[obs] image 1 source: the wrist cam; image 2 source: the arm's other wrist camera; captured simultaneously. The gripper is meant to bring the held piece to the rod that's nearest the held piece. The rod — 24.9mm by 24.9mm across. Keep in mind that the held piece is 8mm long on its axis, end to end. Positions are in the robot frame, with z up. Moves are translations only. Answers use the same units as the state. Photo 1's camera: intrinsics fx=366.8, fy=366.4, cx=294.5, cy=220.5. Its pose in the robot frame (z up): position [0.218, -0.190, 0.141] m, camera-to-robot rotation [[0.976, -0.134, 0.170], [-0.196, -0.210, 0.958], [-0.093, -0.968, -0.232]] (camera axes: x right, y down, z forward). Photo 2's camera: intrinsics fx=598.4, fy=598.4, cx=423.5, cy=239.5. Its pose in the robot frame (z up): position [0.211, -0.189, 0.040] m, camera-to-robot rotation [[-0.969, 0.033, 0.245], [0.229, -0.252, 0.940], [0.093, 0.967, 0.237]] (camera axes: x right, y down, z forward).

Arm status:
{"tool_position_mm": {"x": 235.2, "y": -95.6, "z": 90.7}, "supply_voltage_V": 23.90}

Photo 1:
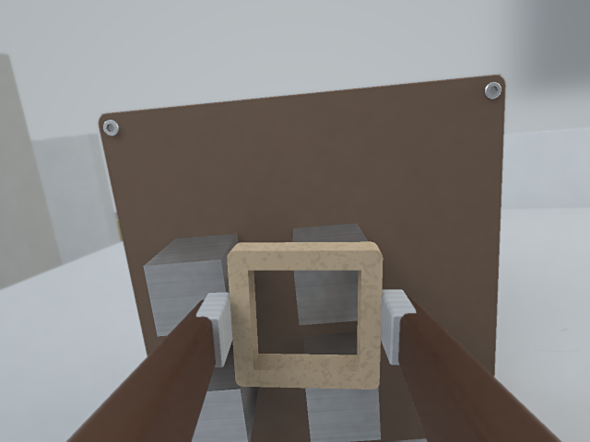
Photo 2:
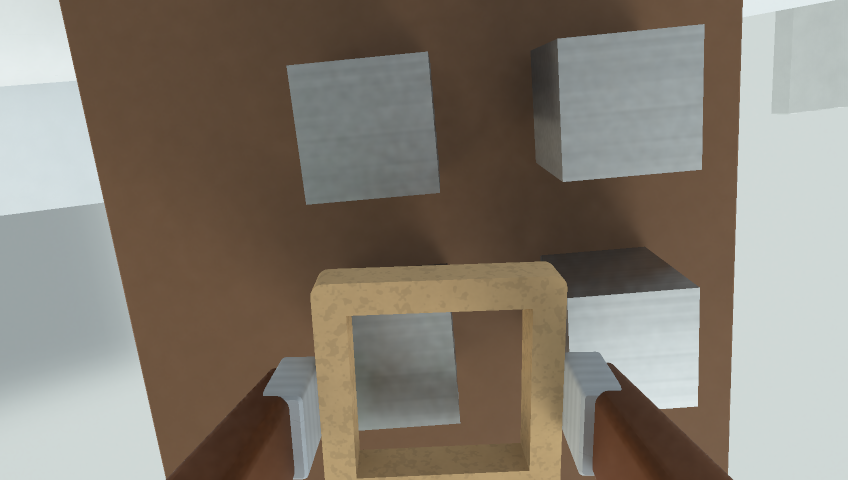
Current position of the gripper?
{"x": 235.2, "y": -95.6, "z": 90.7}
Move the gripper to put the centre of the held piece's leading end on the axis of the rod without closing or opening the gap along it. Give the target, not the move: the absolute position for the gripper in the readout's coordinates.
{"x": 244.4, "y": -97.6, "z": 93.5}
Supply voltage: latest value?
23.90 V
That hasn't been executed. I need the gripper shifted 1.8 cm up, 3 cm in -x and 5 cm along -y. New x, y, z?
{"x": 205.2, "y": -145.6, "z": 108.7}
